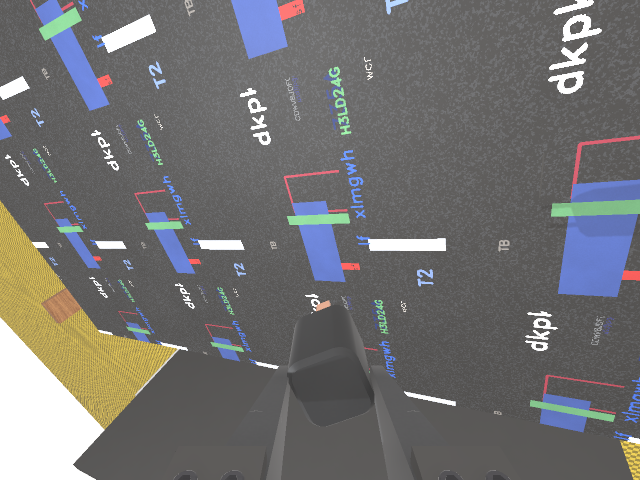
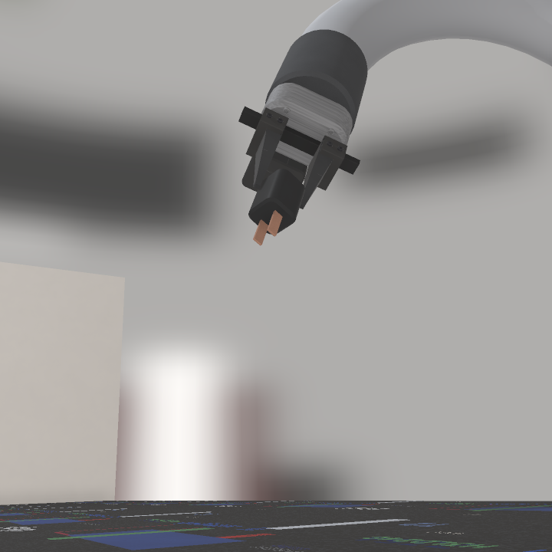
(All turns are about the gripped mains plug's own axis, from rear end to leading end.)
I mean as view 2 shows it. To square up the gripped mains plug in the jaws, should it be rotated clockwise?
No
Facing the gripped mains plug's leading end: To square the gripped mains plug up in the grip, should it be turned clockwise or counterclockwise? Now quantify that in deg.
23° counterclockwise
